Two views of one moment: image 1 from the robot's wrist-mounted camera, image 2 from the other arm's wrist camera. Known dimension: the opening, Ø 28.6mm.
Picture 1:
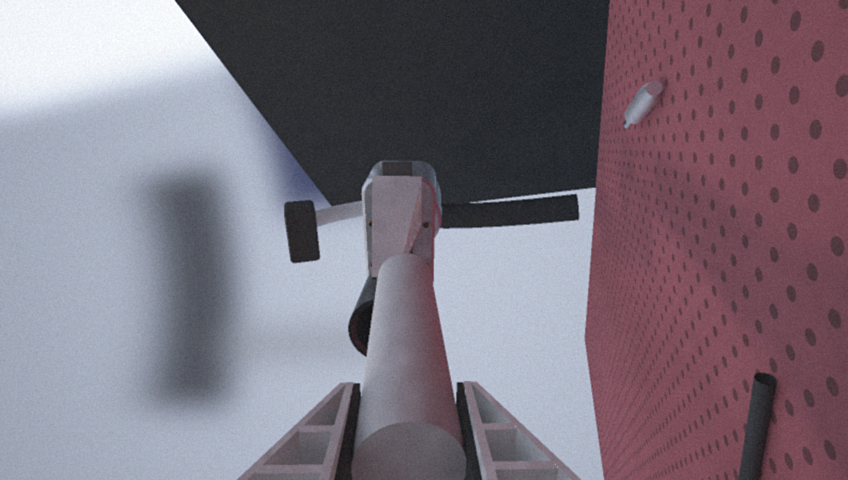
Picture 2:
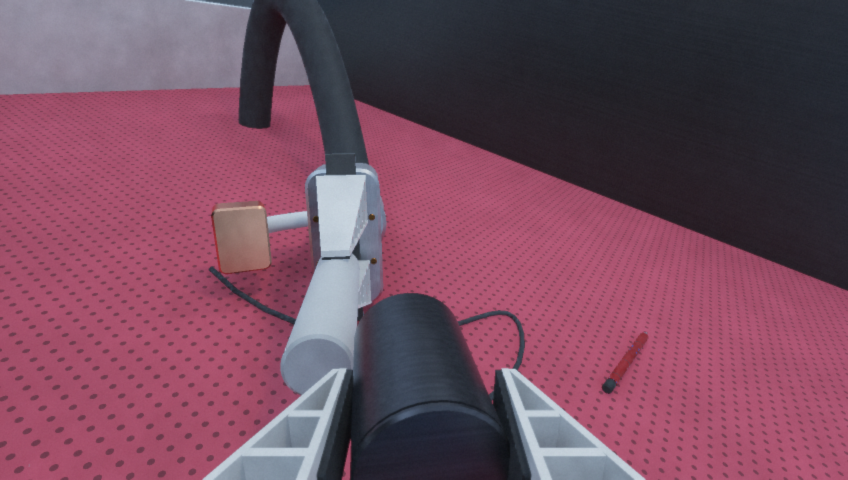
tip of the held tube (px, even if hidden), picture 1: (404, 277)
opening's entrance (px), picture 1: (383, 330)
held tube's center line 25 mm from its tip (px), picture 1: (405, 300)
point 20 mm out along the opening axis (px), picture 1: (377, 352)
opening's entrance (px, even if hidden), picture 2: (407, 340)
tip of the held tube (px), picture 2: (317, 368)
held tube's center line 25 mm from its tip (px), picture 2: (324, 334)
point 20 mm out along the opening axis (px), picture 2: (402, 311)
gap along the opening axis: 5 mm
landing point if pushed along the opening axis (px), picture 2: (316, 377)
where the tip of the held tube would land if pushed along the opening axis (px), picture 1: (405, 274)

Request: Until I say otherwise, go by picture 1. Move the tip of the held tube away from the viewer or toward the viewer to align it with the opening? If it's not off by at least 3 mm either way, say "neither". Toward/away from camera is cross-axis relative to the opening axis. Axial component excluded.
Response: away

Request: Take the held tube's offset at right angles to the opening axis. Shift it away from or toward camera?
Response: Away

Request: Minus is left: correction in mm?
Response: -5 mm

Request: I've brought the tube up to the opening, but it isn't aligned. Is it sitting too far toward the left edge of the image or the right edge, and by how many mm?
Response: The right edge, 5 mm

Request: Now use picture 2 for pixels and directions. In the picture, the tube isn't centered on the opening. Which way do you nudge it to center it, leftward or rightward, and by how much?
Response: Rightward, 30 mm

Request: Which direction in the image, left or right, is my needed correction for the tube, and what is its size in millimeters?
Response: Right, 30 mm
